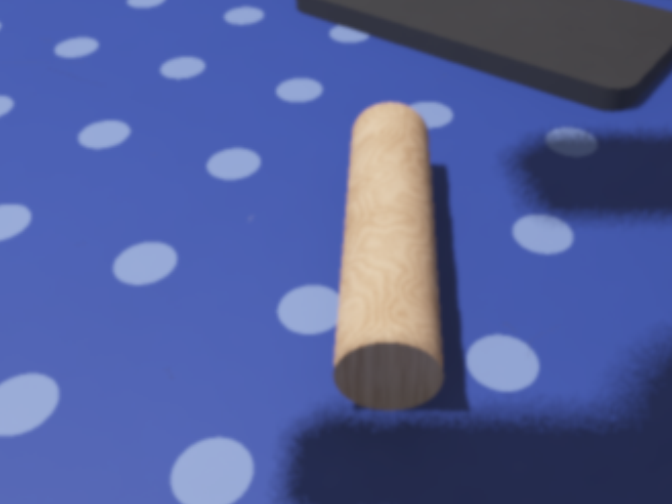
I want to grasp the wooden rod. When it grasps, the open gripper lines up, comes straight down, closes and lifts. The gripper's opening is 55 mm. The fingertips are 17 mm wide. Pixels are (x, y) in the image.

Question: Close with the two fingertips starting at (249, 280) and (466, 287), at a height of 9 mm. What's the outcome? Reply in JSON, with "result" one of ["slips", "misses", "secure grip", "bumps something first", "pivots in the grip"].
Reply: {"result": "secure grip"}
